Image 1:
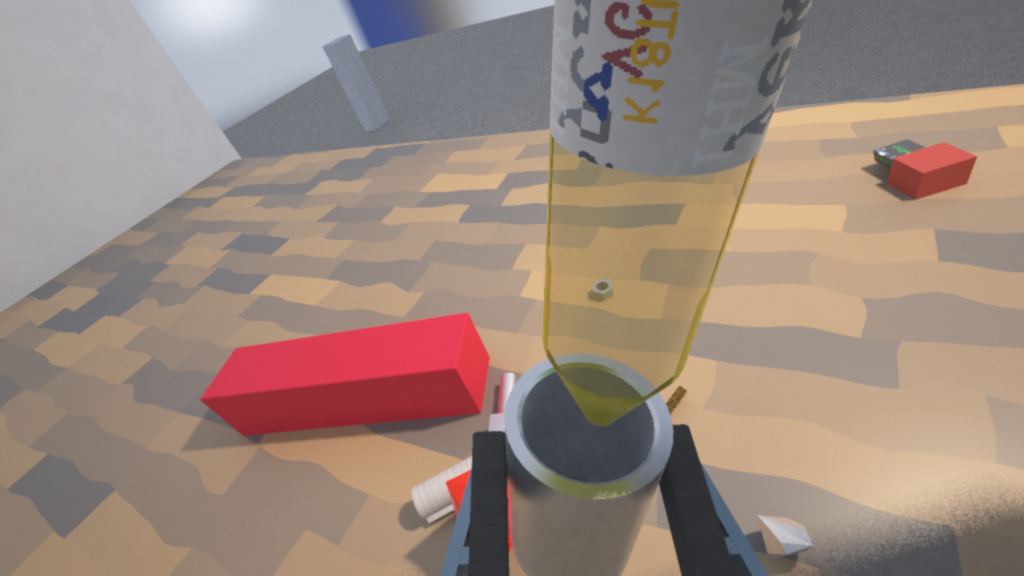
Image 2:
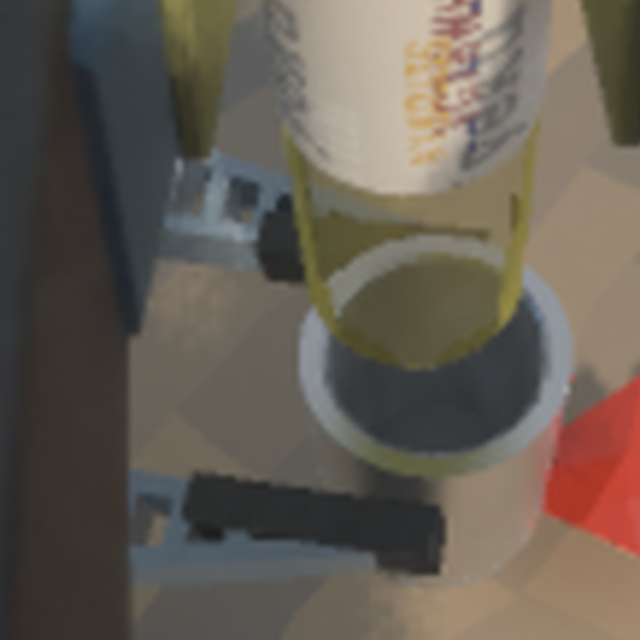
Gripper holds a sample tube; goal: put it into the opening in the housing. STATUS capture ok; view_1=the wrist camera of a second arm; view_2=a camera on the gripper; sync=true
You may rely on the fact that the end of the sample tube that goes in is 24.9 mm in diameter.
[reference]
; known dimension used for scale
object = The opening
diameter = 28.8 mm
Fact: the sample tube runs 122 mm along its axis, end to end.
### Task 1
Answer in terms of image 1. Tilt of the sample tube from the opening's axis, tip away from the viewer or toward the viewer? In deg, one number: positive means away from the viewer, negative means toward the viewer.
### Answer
0

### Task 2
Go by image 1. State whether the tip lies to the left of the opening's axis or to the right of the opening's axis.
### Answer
right

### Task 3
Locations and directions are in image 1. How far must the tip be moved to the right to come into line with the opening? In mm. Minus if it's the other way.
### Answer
-2.4

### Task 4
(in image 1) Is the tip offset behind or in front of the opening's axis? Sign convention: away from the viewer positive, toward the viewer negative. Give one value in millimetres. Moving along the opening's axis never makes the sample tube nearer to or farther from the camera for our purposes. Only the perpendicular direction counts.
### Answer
-1.5

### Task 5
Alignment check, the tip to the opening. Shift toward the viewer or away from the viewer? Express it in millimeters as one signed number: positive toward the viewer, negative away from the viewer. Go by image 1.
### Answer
-1.5

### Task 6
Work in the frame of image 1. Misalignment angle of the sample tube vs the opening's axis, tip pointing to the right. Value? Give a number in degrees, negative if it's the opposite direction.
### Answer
0

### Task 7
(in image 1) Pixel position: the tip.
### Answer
[599, 413]

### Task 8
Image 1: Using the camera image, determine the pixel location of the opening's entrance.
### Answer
[587, 416]

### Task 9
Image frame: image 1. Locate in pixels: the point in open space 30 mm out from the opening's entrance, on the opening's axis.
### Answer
[602, 317]

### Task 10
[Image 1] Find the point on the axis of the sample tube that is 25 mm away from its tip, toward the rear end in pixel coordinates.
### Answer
[615, 329]

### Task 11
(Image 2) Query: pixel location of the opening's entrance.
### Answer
[436, 351]

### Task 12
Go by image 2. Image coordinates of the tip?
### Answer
[416, 348]

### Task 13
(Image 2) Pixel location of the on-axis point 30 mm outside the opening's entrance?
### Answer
[436, 244]

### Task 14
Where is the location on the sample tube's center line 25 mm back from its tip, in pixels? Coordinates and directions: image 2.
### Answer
[414, 259]

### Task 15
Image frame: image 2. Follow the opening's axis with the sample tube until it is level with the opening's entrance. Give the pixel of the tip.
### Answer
[417, 361]

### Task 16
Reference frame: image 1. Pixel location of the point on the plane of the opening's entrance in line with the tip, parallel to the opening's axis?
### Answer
[597, 425]

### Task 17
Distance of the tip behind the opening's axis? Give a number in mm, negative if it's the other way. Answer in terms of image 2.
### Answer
-1.5

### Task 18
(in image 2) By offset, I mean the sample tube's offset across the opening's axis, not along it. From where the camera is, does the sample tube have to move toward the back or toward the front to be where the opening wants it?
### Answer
back
